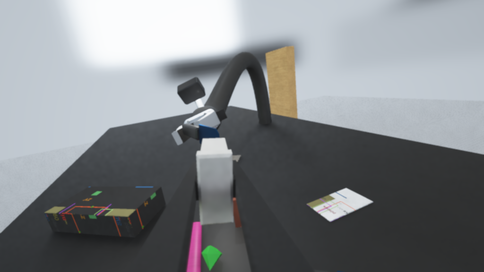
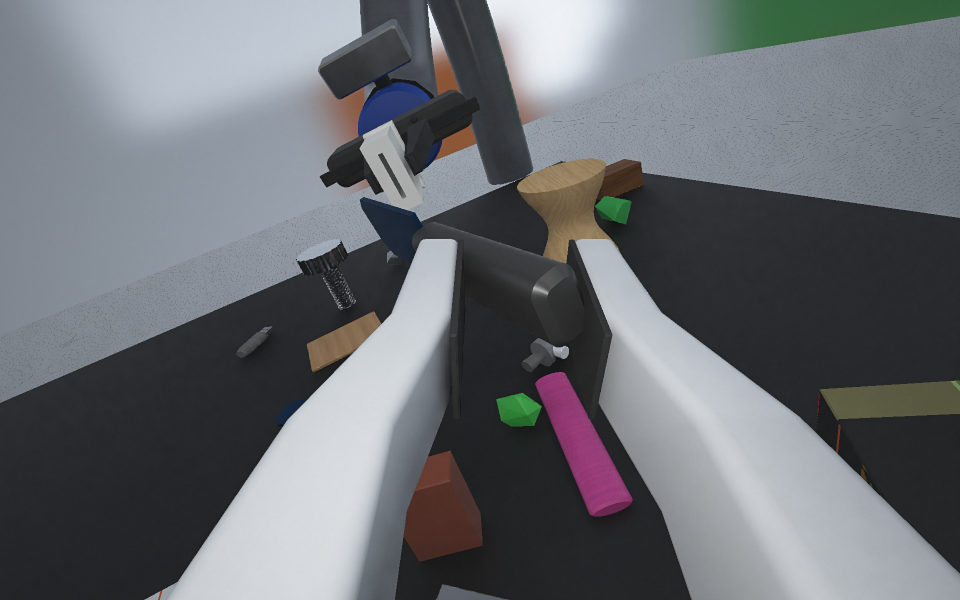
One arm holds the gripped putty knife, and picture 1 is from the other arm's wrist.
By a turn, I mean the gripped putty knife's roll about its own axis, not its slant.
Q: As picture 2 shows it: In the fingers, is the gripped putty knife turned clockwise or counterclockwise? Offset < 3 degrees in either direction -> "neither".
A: counterclockwise
